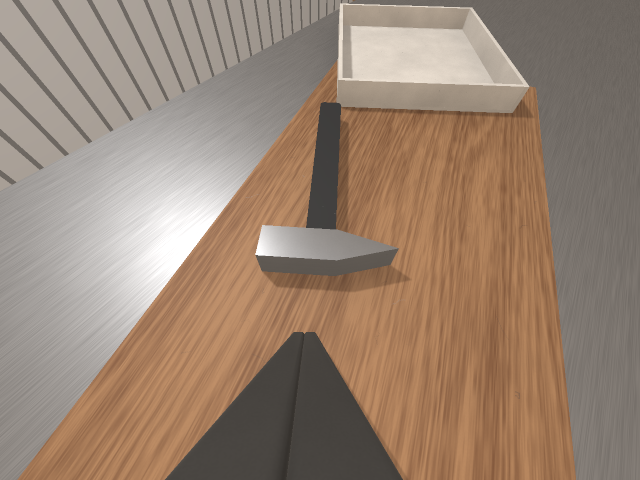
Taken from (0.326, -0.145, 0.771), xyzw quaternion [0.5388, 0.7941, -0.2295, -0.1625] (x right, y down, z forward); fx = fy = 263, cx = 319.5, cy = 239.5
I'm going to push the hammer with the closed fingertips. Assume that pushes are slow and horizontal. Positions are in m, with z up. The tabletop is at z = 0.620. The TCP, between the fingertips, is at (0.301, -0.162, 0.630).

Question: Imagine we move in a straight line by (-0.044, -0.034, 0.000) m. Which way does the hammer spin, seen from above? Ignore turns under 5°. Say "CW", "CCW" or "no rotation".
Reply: CW

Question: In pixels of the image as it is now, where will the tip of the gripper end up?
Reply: (282, 249)
